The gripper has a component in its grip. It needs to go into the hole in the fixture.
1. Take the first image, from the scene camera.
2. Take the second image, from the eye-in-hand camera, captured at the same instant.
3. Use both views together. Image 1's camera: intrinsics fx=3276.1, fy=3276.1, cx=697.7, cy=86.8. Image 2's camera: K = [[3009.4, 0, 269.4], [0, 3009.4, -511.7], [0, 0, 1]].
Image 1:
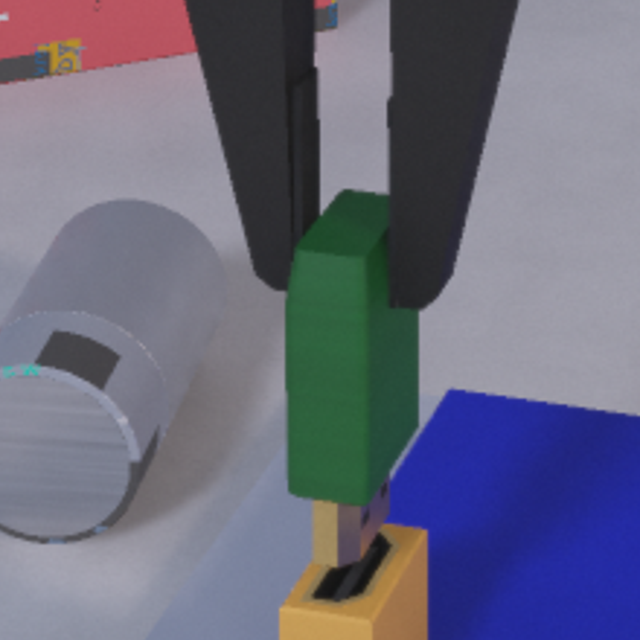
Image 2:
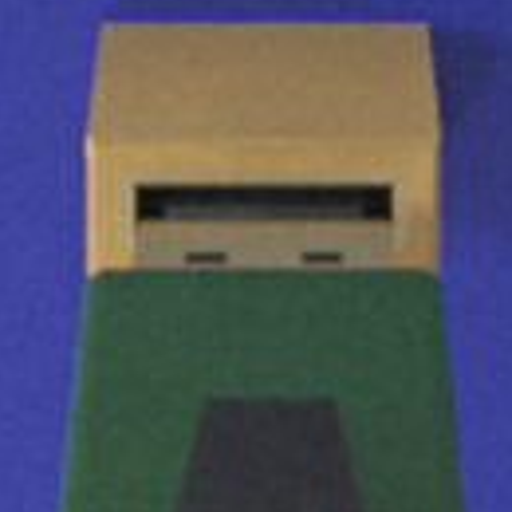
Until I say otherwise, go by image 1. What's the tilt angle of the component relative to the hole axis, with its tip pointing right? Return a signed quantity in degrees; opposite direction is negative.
0
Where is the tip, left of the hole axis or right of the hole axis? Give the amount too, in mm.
0 mm
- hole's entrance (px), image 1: (355, 566)
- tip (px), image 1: (354, 535)
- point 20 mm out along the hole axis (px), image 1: (353, 402)
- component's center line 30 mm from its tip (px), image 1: (353, 284)
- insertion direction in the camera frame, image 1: [-0.03, 0.92, 0.40]
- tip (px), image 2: (264, 256)
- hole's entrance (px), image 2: (263, 223)
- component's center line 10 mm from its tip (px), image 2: (263, 351)
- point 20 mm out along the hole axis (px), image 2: (262, 415)
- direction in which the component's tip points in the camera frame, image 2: [0.00, -0.24, 0.97]
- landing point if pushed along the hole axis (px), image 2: (264, 223)
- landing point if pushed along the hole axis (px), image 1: (355, 566)
